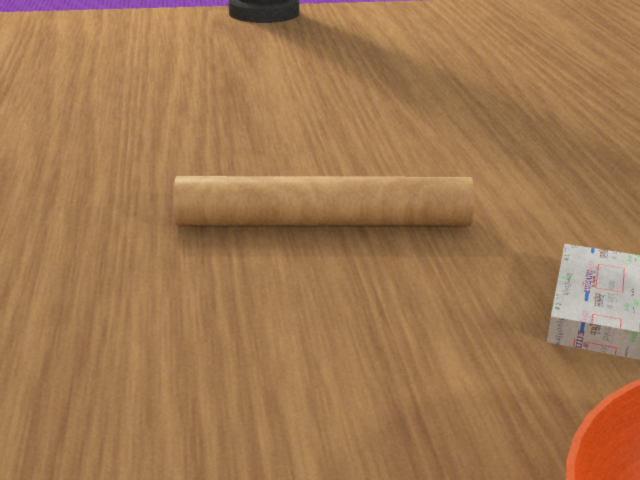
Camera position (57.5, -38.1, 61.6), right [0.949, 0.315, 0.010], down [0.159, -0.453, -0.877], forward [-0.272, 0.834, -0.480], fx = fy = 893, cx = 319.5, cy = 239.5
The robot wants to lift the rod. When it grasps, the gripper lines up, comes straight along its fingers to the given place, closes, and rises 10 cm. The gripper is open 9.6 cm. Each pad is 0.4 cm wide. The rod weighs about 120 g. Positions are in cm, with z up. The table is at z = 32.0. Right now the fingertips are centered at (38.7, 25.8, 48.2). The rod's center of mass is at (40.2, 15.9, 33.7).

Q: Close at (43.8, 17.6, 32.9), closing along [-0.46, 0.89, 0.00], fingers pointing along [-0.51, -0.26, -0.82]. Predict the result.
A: It's held firmly, and lifts cleanly.
